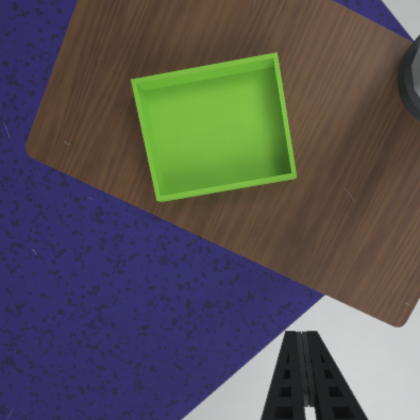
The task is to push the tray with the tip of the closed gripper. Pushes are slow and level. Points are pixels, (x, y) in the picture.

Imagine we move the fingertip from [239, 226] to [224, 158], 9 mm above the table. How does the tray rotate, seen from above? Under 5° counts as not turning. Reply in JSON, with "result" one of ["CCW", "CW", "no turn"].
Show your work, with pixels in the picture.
In the picture, it goes mostly up.
The center of mass is at [218, 132].
The push's line passes through the center of mass.
Pushing up, through the center of mass, slides it with almost no turn.
Answer: {"result": "no turn"}
